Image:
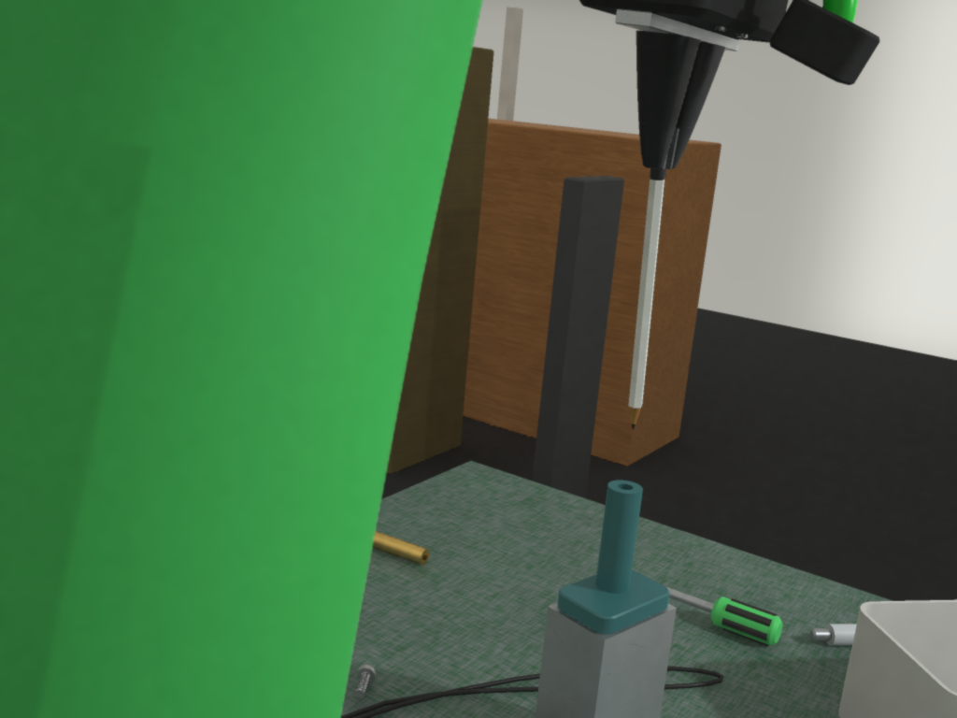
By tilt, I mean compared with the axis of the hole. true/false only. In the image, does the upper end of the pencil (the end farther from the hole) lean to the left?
true
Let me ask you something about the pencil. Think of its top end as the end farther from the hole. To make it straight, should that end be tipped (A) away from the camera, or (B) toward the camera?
A
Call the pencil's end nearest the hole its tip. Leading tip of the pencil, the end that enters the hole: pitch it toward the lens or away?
Toward the lens
